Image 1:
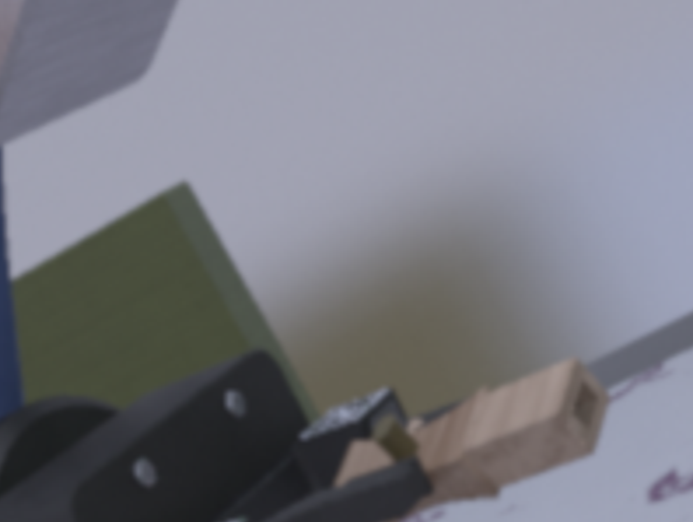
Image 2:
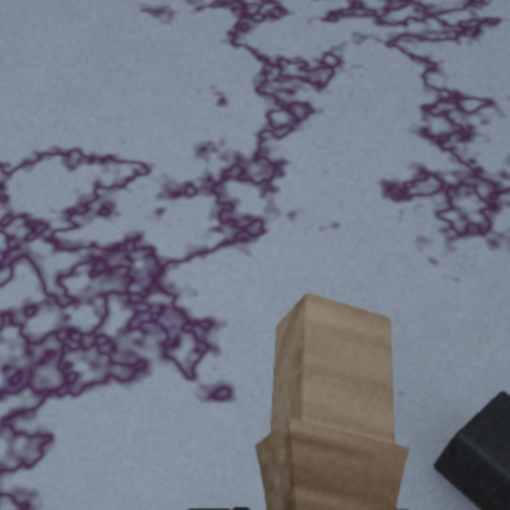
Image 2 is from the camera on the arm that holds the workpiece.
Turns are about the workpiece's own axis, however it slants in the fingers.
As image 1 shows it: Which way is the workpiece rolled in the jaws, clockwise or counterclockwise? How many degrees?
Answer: counterclockwise, 21°
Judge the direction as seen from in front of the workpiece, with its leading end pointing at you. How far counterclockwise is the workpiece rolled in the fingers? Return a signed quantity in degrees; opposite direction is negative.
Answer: 21
